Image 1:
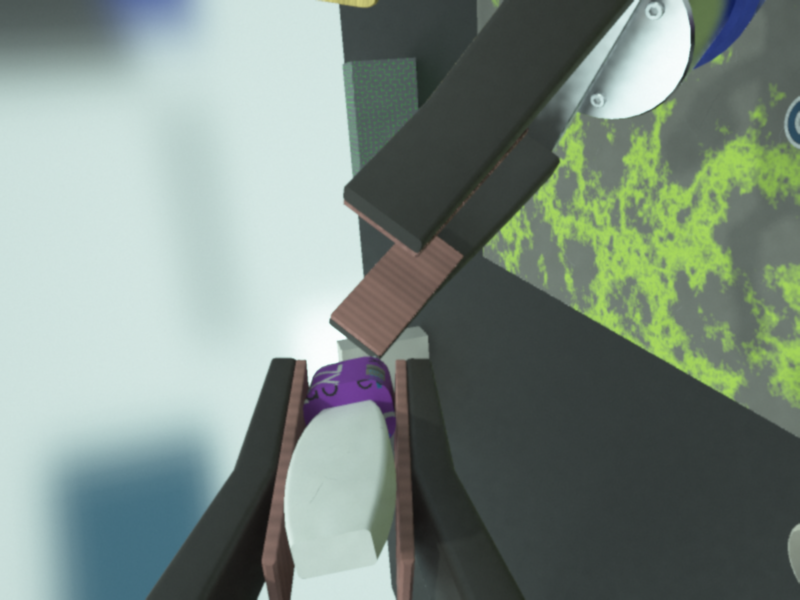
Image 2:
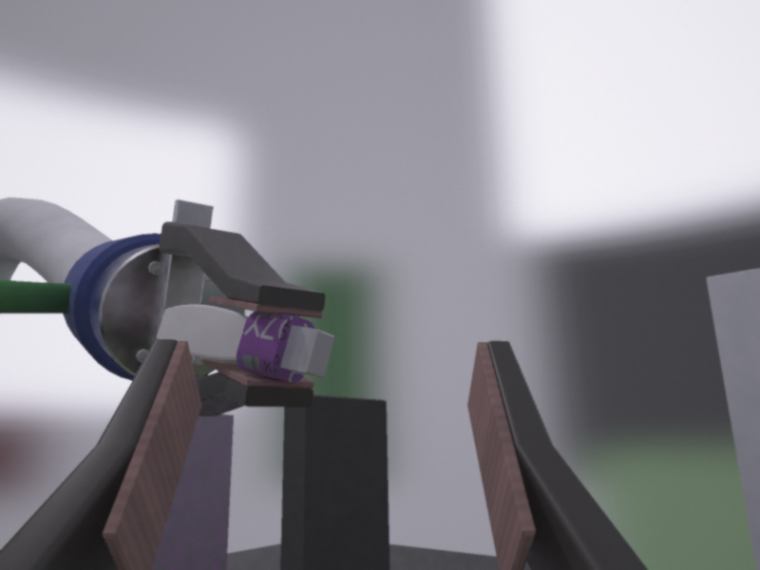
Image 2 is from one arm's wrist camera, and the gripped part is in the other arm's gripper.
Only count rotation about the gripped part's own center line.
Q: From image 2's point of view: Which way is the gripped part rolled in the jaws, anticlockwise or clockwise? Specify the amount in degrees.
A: clockwise, 12.3°
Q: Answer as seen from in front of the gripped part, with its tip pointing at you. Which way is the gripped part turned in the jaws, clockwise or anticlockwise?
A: clockwise
